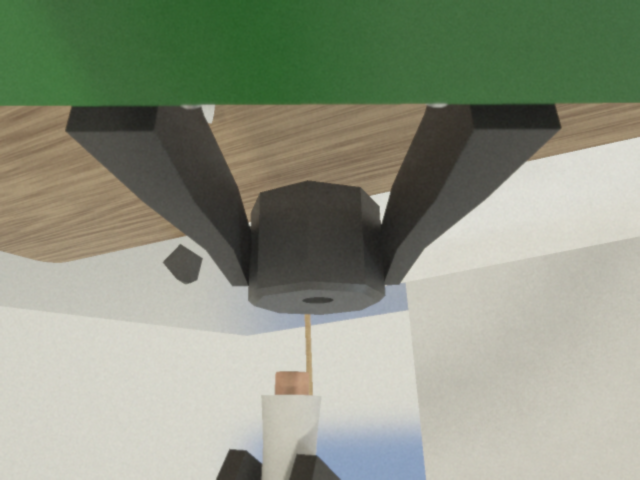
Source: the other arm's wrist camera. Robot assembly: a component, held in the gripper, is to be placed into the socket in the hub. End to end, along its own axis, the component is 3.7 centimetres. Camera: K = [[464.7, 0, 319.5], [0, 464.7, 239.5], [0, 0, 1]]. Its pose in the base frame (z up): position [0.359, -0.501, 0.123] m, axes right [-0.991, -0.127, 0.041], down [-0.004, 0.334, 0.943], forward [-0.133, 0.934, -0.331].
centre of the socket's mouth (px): (317, 300)
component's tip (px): (292, 372)
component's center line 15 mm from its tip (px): (289, 440)
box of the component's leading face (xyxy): [276, 371, 308, 373]
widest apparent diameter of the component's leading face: 32 px
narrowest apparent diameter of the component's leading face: 2 px
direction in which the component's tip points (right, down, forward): [0.02, -0.94, 0.34]
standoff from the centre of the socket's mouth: 21.1 mm
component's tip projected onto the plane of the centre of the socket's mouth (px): (292, 285)
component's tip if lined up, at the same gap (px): (319, 375)

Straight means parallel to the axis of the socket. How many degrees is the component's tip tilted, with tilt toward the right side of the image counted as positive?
2°

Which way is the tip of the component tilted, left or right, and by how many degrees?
Right, 2 degrees

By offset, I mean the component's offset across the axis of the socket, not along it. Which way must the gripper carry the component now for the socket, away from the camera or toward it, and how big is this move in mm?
Away from the camera, 18.4 mm.

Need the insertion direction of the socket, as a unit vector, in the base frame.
[-0.02, 0.00, -1.00]

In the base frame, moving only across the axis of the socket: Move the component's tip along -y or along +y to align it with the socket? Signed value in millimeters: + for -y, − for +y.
-17.6

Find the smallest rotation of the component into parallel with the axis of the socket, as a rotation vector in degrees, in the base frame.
[0, -2, 0]

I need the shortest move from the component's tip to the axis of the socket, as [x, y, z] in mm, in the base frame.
[-8.7, 17.6, 0.1]

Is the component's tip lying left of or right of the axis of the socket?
left
